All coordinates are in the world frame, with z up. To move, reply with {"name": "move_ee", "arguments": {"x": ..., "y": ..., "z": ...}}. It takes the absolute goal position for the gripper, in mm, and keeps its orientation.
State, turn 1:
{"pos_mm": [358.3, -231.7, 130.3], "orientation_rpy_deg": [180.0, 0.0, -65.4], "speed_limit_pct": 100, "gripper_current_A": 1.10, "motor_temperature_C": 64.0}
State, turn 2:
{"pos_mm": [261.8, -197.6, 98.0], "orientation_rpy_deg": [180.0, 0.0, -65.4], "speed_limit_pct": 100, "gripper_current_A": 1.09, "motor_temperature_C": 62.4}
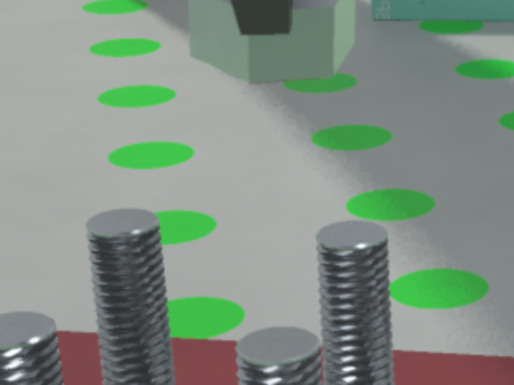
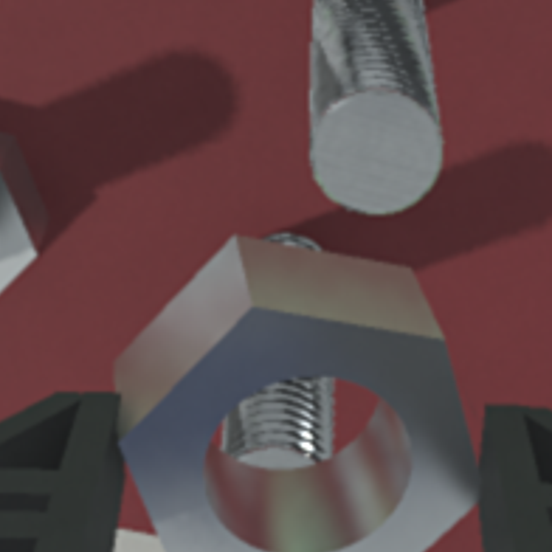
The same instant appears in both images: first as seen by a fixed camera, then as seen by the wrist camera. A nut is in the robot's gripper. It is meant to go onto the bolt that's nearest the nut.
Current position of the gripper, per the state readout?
[261.8, -197.6, 98.0]
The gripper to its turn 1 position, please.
{"name": "move_ee", "arguments": {"x": 358.3, "y": -231.7, "z": 130.3}}
